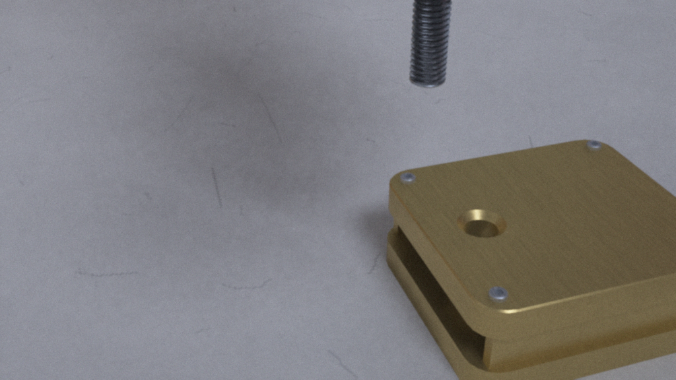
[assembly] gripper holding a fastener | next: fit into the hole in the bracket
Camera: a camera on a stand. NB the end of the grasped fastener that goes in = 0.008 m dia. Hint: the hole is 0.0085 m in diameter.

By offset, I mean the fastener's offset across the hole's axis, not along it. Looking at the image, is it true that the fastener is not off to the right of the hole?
Yes

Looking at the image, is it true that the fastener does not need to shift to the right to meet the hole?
No

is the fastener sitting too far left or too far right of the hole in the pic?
too far left

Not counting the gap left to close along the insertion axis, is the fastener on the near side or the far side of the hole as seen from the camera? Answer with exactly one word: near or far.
near

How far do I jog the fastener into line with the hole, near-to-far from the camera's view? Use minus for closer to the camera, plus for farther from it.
+5.5 mm
